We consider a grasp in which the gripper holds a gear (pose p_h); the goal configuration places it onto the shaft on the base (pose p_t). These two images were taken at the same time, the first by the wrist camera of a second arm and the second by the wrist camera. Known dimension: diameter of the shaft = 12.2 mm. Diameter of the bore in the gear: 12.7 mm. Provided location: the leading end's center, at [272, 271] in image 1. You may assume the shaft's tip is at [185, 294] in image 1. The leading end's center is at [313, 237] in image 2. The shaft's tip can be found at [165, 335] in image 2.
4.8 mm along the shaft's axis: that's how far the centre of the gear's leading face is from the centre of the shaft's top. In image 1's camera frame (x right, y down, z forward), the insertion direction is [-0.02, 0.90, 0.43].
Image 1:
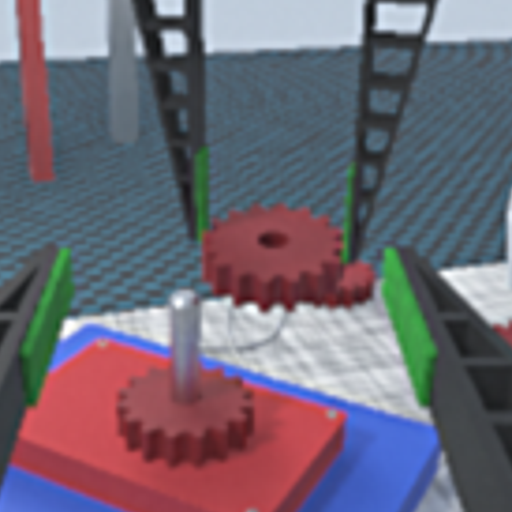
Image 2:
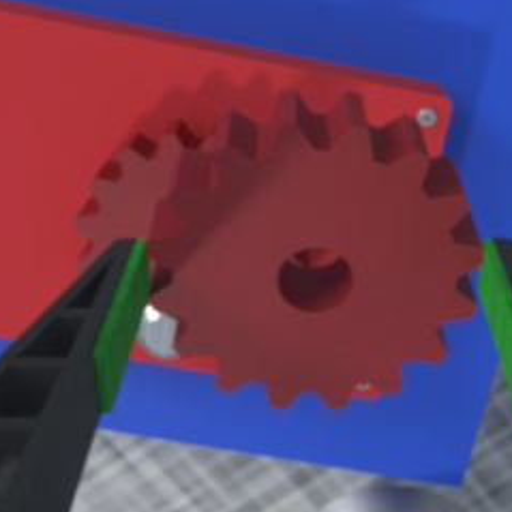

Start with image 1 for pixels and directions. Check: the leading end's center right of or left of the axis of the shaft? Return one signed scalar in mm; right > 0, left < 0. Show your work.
Leading end at [272, 271], shaft at [185, 294]
Gap along the axis ≈ 4.8 mm
Pushed straight on, it lands at [272, 282]
Its miss has a component of 86.5 px right
Scale that way ≈ 2.56 px/mm
Offset = 86.5 / 2.56 = 33.8 mm
Answer: 33.8
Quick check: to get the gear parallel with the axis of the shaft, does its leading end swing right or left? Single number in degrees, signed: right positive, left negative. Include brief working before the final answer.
Leading end at [272, 271]
10 mm back along its center line: [273, 250]
If it were straight, that would be at [273, 248]
The difference has a component of 0.6 px left
At about 2.57 px/mm, that's 0.6 / 2.57 = 0.2 mm
Its rear end leans asin(0.2 / 10) = 1° that way, so its leading end points right
Answer: -1
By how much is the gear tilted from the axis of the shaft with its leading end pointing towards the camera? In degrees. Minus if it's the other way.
-9
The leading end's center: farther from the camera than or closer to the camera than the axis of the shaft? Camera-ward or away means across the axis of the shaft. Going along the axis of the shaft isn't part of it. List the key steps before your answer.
Image 1: leading end at [272, 271], shaft at [185, 294]
Image 2: leading end at [313, 237], shaft at [165, 335]
Let g be the gap along the axis, d the offset away from image 1's camera, and s the offset to the right in image 1
s ≈ 33.8 mm
In image 1 it looks 9.0 mm out along the axis: 0.9 g + 0.44 d - 0.02 s = 9.0
In image 2 it looks -24.6 mm out along the axis: 0.46 g - 0.71 d - 0.53 s = -24.6
Solving: g = 4.7 mm, d = 12.4 mm
Answer: farther
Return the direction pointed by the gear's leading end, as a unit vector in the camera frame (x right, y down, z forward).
[0.01, 0.82, 0.57]
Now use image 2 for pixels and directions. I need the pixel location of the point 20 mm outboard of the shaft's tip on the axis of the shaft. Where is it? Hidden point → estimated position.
[148, 387]
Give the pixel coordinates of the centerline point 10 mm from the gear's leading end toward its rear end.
[314, 266]
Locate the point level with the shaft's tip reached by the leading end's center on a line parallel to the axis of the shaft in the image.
[313, 227]
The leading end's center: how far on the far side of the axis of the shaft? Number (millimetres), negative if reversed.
-27.4
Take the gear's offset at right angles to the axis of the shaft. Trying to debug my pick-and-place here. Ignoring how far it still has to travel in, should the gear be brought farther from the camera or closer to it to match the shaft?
Farther
